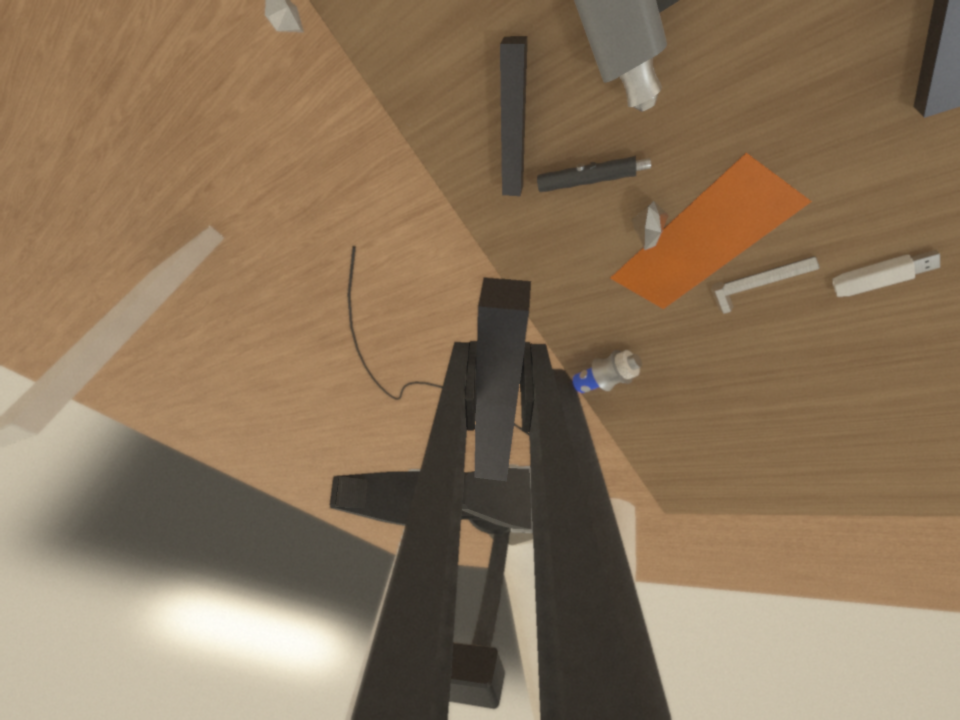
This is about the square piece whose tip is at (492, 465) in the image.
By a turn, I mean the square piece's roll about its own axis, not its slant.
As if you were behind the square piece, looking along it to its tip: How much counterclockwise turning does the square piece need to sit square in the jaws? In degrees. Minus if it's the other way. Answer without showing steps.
5
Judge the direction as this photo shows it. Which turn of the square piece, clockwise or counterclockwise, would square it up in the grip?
counterclockwise
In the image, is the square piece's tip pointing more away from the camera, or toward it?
away
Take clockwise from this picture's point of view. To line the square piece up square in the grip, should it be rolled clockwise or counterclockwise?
counterclockwise
